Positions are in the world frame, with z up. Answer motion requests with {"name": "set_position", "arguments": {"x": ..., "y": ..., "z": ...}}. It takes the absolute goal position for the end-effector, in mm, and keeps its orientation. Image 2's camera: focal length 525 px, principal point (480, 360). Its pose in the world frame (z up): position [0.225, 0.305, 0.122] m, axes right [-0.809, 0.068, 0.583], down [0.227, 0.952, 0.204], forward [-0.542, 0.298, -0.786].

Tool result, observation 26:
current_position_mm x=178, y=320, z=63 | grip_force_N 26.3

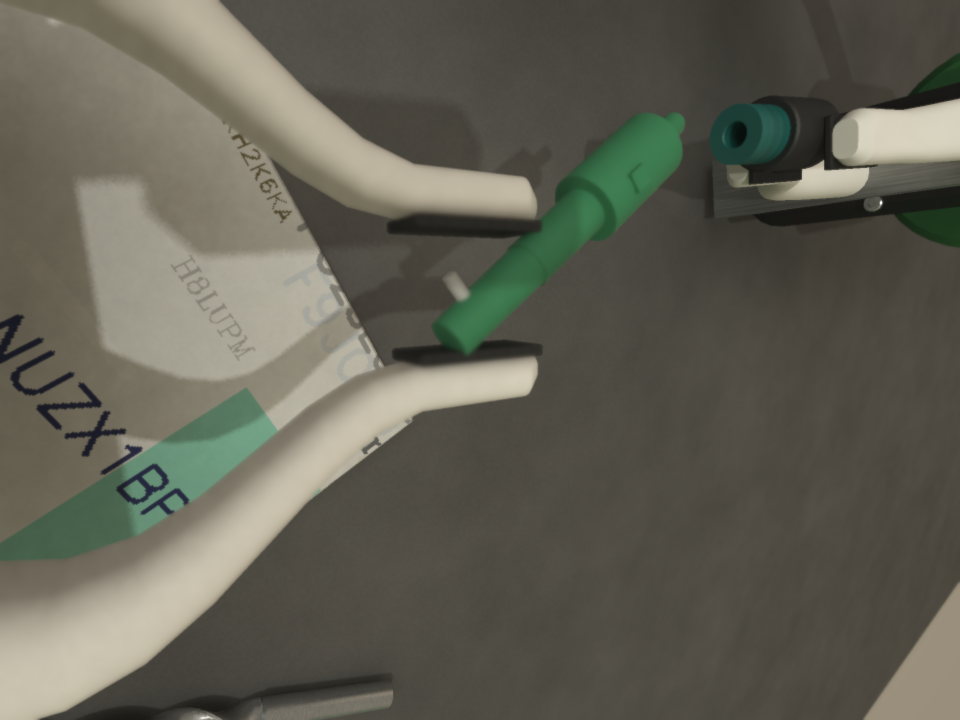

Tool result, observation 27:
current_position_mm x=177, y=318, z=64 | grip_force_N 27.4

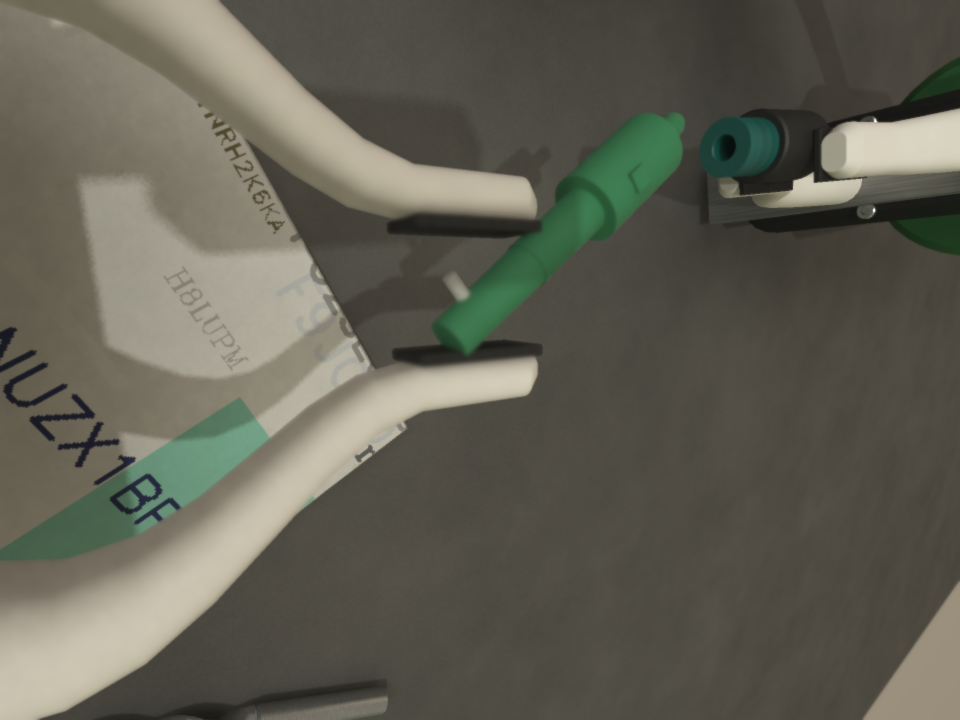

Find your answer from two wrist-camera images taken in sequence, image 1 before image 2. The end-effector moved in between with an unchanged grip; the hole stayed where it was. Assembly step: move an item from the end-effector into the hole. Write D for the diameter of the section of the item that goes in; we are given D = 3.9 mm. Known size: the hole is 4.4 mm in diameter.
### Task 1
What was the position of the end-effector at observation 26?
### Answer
x=178, y=320, z=63
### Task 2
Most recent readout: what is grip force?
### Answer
27.4 N
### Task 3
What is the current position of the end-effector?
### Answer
x=177, y=318, z=64
